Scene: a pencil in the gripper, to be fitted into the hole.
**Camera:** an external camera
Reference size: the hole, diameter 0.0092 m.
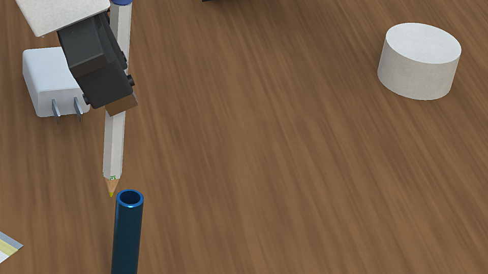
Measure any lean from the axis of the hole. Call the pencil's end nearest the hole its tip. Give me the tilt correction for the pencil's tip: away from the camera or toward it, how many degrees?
Away from the camera, 4°
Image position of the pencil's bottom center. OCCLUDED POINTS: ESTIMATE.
(111, 196)
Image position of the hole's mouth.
(130, 197)
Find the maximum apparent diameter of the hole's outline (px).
21 px
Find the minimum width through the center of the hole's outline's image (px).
13 px
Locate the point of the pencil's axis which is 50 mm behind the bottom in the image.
(116, 98)
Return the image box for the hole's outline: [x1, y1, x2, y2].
[119, 190, 140, 204]
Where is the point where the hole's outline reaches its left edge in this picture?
(119, 196)
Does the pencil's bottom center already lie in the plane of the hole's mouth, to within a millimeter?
Yes
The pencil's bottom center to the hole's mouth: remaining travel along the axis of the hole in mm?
1 mm
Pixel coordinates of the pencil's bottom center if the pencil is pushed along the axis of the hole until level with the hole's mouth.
(110, 197)
